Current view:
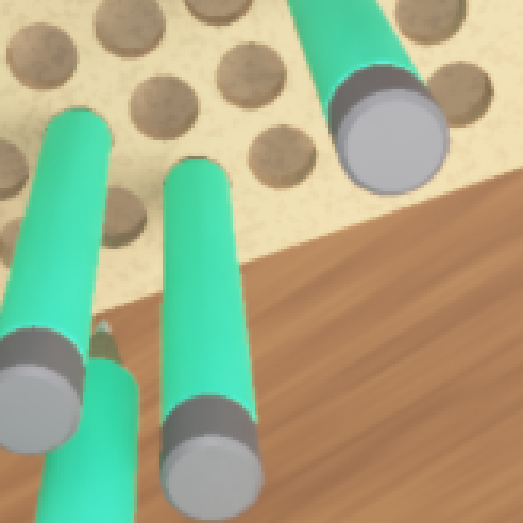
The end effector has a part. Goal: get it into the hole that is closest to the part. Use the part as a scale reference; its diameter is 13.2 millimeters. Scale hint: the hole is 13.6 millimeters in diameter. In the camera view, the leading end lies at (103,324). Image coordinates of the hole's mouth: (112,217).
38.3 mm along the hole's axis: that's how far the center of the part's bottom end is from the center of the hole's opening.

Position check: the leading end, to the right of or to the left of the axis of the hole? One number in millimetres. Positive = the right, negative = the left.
0.3
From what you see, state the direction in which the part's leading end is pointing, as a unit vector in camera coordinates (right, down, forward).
[0.00, -0.36, 0.93]
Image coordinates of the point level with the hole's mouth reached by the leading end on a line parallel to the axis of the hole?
(112,230)
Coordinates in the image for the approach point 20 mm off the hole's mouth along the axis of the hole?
(108,262)
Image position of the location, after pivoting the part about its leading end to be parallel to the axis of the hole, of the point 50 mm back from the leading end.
(86,504)
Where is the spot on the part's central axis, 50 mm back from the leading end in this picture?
(86,504)
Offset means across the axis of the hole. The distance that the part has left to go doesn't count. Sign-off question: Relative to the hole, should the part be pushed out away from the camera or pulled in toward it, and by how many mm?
In toward the camera, 2.7 mm
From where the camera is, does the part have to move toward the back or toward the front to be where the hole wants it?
front
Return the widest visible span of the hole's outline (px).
68 px
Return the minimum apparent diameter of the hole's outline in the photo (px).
62 px
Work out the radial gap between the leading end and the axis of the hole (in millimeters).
2.8 mm
